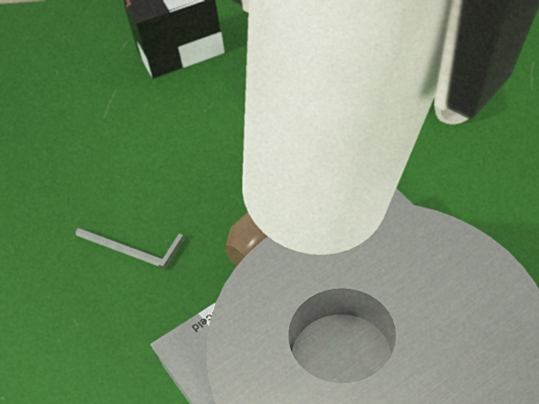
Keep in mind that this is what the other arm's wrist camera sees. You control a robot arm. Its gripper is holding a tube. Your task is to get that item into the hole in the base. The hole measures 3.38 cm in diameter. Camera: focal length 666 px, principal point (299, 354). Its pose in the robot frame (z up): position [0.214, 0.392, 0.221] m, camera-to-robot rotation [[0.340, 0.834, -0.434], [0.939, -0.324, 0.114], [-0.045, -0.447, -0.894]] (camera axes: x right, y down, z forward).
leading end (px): (315, 189)
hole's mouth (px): (341, 333)
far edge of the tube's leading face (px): (317, 128)
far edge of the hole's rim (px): (341, 288)
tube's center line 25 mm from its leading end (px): (332, 114)
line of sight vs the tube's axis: 34°
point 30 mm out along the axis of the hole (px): (343, 282)
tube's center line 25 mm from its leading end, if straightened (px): (313, 101)
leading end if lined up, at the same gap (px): (345, 191)
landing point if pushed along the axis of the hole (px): (320, 332)
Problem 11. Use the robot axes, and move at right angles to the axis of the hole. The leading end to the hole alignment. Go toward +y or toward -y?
+y
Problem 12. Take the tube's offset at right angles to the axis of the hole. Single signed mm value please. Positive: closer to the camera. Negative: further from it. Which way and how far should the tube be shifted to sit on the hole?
0.7
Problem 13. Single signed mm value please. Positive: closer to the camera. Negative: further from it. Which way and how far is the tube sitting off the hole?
-0.7
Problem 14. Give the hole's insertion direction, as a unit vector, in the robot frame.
[0.00, 0.00, -1.00]
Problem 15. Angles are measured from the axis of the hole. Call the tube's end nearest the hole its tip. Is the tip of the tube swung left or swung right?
It's swung left.
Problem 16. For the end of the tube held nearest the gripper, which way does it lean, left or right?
right
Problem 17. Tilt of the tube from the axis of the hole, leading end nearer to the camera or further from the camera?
further
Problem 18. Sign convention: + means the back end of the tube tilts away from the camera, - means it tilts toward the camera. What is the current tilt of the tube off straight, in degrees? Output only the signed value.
-7
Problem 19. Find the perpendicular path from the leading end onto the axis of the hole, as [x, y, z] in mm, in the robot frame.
[3.0, 5.9, 0.0]
